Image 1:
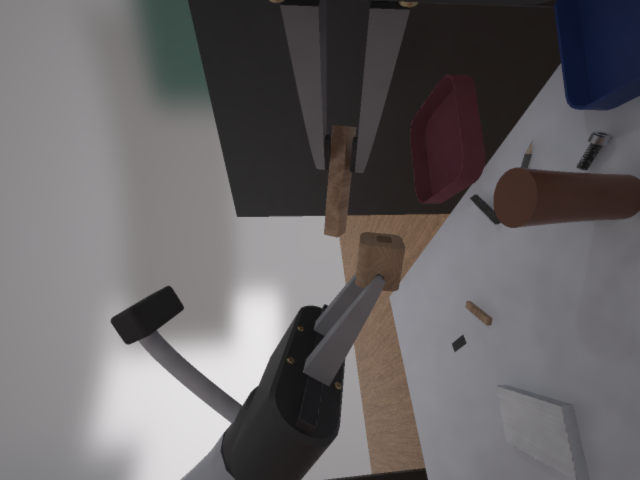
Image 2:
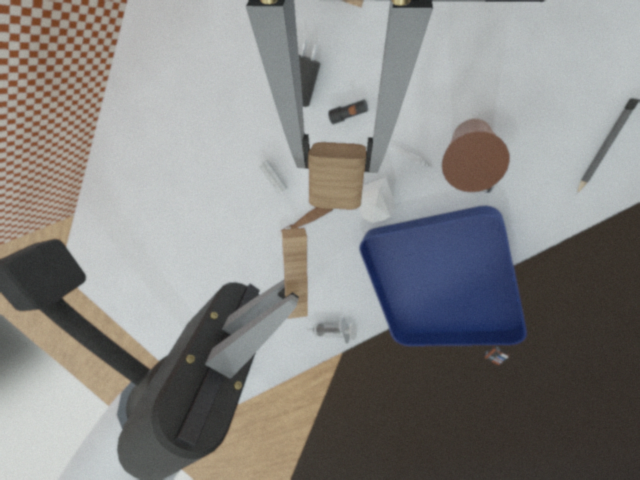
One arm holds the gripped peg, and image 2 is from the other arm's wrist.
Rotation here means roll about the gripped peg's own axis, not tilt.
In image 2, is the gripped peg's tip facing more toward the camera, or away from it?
toward

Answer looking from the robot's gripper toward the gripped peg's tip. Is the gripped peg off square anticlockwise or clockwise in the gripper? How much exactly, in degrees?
clockwise, 18.6°

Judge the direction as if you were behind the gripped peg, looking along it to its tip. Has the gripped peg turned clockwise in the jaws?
yes

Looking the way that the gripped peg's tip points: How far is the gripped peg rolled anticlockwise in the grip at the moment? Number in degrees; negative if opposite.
-18.6
